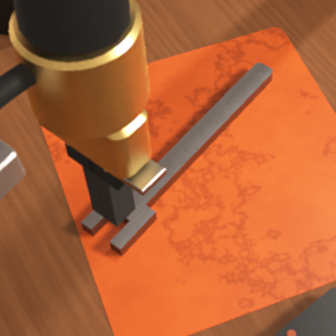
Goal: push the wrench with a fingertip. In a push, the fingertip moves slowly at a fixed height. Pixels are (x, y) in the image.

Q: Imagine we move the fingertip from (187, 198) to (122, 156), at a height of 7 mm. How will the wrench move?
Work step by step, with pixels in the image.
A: In the image, it goes mostly left.
The center of mass is at (182, 156).
The push's line passes below the center of mass.
Pushing left, below the center of mass, turns it clockwise.
Answer: It slides, and turns clockwise by about 25° (seen from above).
